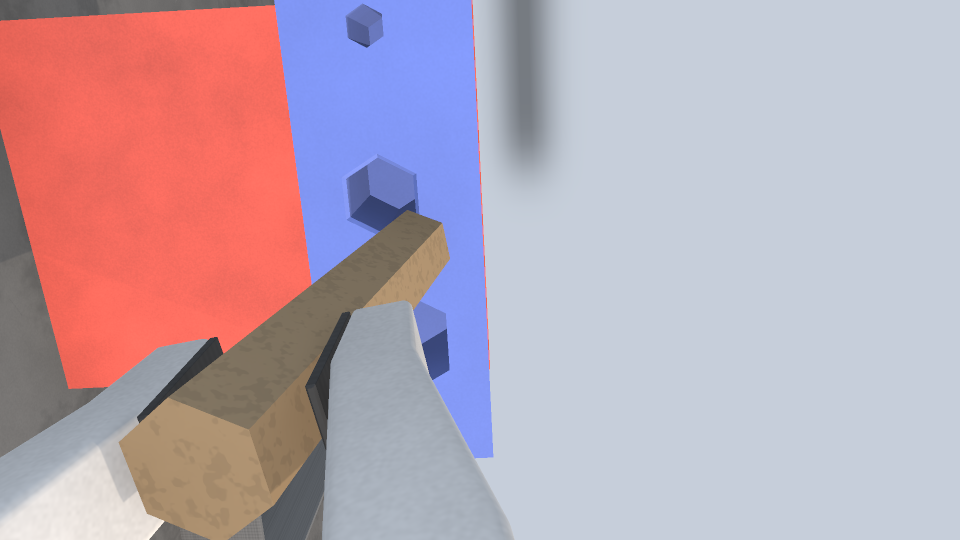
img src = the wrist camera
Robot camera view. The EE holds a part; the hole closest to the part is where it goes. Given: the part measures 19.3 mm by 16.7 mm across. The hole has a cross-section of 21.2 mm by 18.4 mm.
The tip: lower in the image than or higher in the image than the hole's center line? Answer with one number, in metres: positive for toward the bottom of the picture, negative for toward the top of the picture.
+0.011
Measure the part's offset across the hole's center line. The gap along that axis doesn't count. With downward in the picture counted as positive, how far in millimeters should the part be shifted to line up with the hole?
-11 mm
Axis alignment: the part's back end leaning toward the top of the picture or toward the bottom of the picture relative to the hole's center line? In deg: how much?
1° down
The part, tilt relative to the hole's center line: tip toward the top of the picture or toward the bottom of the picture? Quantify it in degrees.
1° up
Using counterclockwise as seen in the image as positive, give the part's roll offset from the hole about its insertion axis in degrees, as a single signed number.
9
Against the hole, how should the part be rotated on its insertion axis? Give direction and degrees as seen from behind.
Clockwise 9°
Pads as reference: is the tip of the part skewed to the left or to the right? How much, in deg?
9° right
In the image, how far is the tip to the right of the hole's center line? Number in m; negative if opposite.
+0.010
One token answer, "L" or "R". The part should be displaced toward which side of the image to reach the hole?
L
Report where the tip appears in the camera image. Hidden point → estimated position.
(415, 245)
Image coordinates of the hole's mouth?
(380, 196)
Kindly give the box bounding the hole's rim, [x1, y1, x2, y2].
[345, 160, 415, 232]
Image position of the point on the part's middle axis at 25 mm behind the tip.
(387, 275)
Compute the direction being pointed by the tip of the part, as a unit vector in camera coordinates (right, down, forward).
[0.17, -0.30, 0.94]
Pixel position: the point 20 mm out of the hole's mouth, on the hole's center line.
(369, 211)
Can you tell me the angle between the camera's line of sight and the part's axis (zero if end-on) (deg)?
21
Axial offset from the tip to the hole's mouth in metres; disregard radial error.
Unclear when looking along the axis: about 0.004 to 0.023 m. A look from the side would settle it.
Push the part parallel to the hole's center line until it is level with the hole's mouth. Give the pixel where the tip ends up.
(419, 234)
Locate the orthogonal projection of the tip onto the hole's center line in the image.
(374, 205)
